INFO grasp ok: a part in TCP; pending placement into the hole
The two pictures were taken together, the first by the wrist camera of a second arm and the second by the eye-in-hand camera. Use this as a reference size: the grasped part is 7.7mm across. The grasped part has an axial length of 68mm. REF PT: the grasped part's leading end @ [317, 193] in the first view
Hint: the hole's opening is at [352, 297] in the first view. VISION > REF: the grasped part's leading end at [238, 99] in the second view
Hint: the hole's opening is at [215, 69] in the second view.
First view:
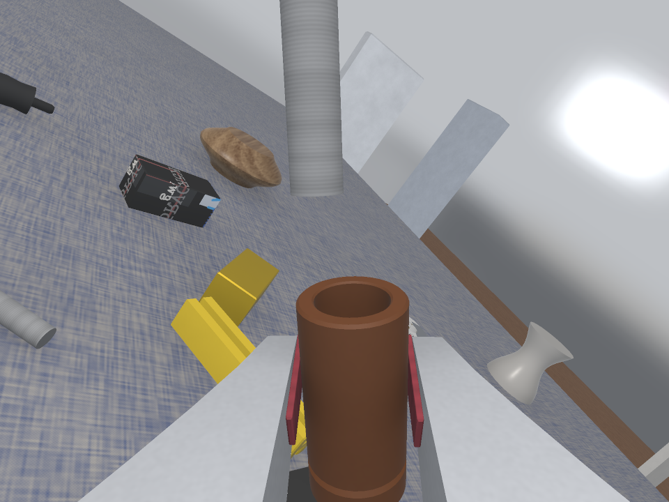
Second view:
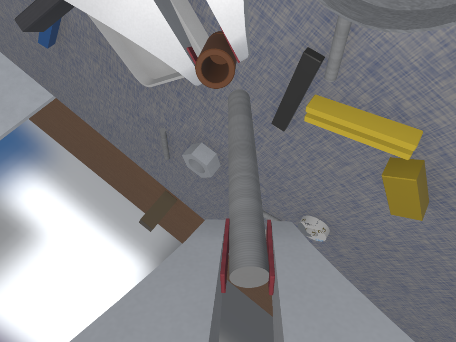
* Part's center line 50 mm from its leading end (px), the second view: [245, 205]
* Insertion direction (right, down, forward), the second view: [0.07, -0.57, 0.82]
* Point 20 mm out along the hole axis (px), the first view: [347, 143]
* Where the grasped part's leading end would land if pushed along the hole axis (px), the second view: [240, 87]
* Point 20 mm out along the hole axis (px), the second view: [208, 89]
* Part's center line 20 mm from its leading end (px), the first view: [310, 44]
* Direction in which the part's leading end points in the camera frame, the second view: [0.00, -0.66, 0.75]
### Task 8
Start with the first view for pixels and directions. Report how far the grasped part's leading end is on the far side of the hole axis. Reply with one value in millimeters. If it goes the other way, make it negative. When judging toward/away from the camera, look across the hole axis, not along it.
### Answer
10.7
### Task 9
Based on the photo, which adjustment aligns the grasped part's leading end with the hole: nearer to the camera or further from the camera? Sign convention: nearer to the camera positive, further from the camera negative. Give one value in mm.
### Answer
10.7
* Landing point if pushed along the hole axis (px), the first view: [321, 268]
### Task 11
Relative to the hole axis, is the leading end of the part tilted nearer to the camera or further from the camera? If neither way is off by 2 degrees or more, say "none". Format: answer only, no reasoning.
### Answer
Nearer
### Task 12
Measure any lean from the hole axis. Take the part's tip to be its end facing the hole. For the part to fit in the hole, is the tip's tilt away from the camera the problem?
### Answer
No
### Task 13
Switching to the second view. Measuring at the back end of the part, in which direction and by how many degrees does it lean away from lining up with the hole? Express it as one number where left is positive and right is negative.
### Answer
-5°
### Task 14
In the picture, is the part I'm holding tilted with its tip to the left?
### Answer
Yes
